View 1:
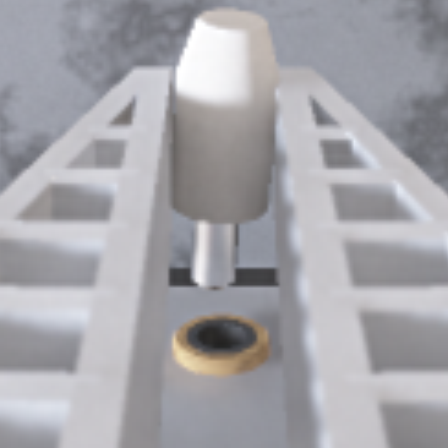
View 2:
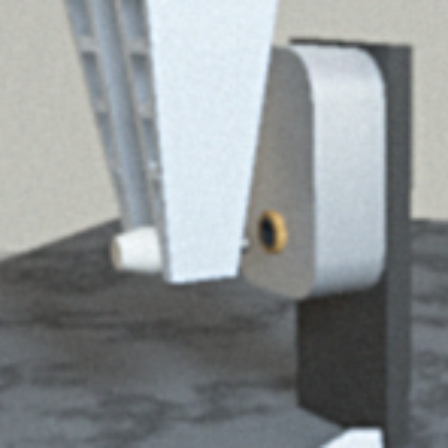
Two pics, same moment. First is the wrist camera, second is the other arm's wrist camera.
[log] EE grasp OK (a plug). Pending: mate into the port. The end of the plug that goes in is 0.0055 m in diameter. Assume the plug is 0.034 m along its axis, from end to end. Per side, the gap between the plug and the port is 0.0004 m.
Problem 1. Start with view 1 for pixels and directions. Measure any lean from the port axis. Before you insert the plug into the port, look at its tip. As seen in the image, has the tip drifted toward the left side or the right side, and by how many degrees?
The left side, 4 degrees

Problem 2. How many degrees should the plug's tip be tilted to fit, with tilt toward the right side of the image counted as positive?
4°

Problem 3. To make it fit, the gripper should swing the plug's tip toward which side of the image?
Right

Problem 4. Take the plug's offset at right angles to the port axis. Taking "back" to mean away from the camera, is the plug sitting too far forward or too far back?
too far back

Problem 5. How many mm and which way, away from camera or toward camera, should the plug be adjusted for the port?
1.9 mm toward the camera.

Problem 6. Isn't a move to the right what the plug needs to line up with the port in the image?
Yes

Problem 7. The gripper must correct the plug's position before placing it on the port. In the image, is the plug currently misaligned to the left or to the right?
To the left

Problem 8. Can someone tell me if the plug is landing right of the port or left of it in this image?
It's landing left of it.
